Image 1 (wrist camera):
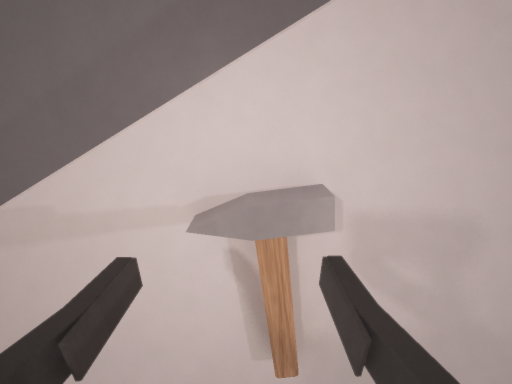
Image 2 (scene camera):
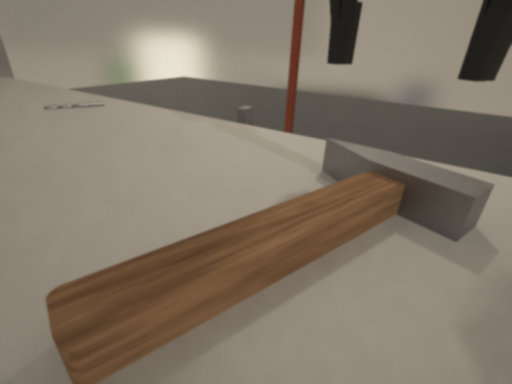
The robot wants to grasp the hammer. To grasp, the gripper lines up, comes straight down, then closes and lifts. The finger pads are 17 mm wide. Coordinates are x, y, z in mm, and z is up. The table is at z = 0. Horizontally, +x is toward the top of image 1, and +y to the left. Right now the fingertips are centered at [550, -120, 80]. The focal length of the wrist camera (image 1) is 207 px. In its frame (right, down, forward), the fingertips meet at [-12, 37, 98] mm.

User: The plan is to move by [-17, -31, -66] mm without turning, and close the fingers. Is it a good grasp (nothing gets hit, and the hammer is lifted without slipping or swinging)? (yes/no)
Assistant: no
